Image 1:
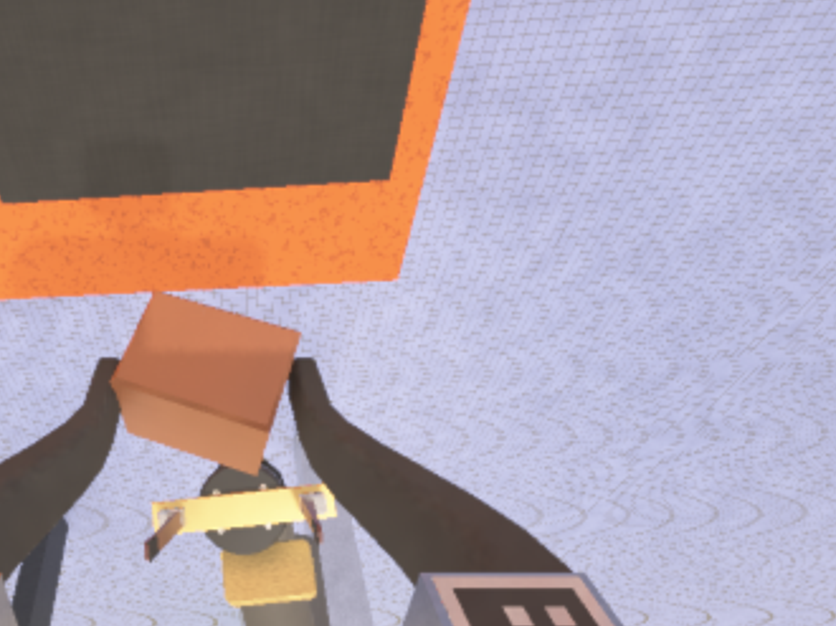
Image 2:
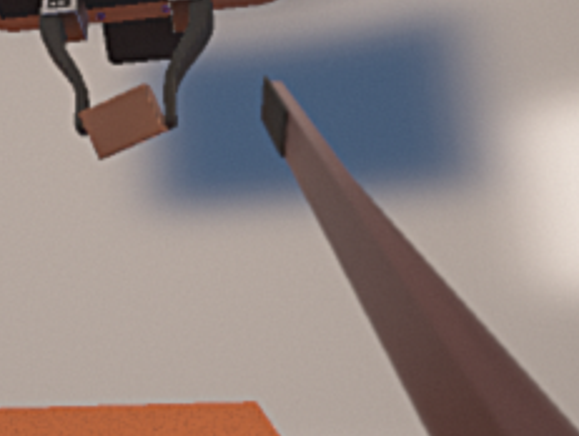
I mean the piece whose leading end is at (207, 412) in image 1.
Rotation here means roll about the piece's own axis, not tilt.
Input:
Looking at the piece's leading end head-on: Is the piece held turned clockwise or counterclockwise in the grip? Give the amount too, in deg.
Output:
19.3° counterclockwise
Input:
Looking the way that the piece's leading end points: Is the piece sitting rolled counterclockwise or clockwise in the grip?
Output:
clockwise
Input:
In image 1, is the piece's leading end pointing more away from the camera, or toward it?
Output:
away
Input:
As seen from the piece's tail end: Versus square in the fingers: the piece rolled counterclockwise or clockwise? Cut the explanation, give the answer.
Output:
clockwise
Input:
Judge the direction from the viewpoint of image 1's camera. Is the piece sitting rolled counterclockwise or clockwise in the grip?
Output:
clockwise
